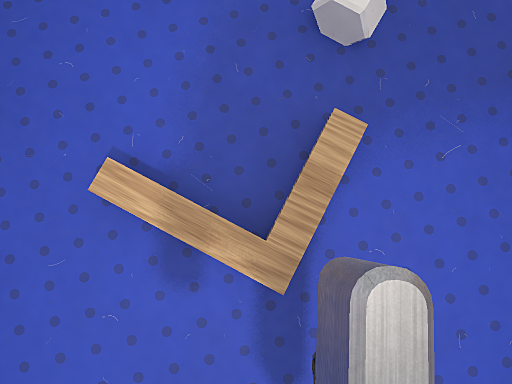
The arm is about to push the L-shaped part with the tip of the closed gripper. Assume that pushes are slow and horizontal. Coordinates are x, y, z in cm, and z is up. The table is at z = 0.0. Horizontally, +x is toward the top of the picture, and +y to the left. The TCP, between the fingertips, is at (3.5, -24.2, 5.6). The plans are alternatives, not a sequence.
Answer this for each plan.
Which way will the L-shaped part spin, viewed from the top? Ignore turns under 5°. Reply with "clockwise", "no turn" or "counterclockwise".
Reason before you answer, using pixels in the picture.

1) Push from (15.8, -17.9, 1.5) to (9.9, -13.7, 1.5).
Center of mass: (245, 208)
Path: (226, 183) to (173, 257)
Looking along the push, its line passes 2.5 cm right of the center of mass.
Pushing on the right turns it counterclockwise.
Answer: counterclockwise

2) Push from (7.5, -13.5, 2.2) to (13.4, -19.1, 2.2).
Center of mass: (245, 208)
Path: (167, 289) to (240, 212)
The line of the push goes through the center of mass.
That leaves almost no lever to turn it.
Answer: no turn

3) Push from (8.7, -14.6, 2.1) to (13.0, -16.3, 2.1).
Center of mass: (245, 208)
Path: (182, 272) to (205, 217)
Looking along the push, its line passes 2.6 cm left of the center of mass.
Pushing on the left turns it clockwise.
Answer: clockwise
